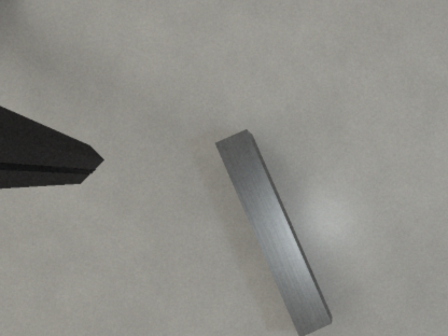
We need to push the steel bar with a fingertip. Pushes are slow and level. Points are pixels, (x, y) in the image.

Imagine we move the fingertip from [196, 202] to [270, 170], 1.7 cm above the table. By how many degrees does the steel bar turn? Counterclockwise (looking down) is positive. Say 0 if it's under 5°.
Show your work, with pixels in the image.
In the image, it goes mostly right.
The center of mass is at [275, 232].
The push's line passes above the center of mass.
Pushing right, above the center of mass, turns it clockwise.
Answer: -24
